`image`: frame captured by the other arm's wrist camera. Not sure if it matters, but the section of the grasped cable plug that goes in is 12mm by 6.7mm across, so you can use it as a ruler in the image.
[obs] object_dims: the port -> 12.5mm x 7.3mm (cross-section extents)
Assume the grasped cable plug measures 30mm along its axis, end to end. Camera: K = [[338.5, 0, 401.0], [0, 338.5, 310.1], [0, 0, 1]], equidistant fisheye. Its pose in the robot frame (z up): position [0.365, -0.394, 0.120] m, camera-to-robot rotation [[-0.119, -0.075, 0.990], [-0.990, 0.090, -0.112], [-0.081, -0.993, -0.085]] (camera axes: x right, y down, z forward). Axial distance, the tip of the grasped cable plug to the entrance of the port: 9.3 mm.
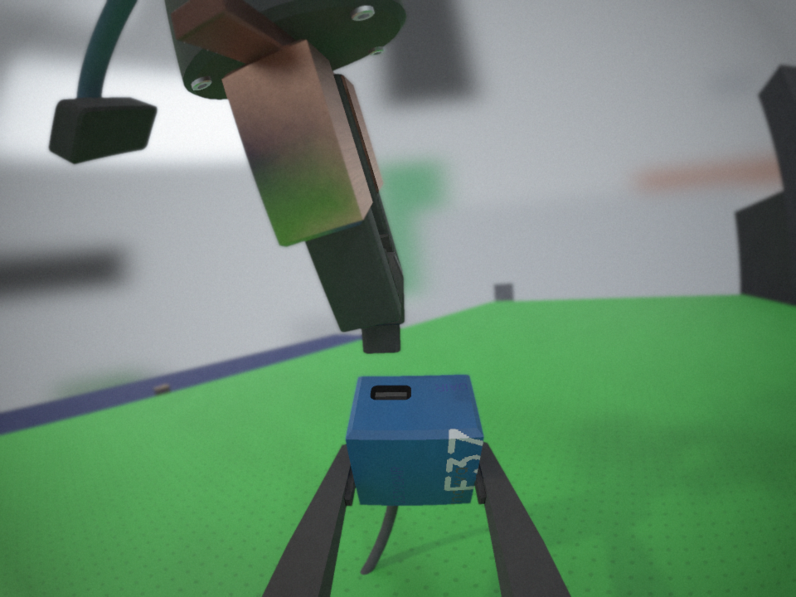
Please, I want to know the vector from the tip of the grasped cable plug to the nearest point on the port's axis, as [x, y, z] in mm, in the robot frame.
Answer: [-9.9, -1.2, -3.8]
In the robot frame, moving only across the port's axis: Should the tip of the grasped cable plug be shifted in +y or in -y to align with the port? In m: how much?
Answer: -y, 0.001 m
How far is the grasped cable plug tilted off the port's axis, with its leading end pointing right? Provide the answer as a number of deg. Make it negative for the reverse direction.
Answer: -1
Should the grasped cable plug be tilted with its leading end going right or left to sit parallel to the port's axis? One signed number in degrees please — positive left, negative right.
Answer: -1
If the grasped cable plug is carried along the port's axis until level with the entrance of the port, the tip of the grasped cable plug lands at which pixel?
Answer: (383, 372)
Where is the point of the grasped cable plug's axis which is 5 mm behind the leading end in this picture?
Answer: (381, 334)
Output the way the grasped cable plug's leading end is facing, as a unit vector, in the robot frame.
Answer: [0.26, 0.02, -0.97]
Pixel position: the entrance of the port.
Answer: (390, 392)
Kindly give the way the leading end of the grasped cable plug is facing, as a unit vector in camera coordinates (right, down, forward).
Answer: [0.03, 0.94, 0.34]
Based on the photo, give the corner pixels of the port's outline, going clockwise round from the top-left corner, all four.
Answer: (371, 385), (411, 384), (411, 399), (369, 400)
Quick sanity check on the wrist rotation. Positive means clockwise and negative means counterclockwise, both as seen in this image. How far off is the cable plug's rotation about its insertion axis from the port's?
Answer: -4°
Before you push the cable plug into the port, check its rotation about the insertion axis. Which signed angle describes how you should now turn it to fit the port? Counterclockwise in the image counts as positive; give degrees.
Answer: -4°
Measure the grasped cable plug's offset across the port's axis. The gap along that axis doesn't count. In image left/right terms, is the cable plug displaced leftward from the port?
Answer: Yes
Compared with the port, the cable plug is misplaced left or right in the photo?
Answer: Left
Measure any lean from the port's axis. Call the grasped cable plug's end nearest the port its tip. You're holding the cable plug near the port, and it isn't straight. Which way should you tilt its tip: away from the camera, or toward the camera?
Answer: away
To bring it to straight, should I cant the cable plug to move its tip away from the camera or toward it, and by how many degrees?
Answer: Tip away from the camera, 6°
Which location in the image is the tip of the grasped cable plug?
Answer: (382, 349)
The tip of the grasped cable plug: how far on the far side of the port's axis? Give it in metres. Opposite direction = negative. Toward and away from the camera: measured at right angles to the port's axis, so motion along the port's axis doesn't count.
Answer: 0.010
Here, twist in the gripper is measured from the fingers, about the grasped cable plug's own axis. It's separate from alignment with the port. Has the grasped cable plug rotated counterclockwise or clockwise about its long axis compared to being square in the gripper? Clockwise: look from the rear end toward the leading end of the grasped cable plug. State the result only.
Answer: counterclockwise
